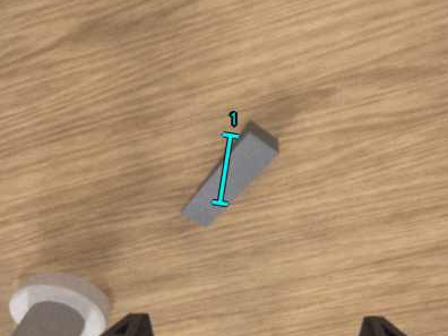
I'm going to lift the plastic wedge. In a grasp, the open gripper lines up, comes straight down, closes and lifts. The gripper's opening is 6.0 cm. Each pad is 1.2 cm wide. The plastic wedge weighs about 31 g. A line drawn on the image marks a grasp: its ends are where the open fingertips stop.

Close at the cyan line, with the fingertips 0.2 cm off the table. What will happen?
A finger hits the plastic wedge on the way in.
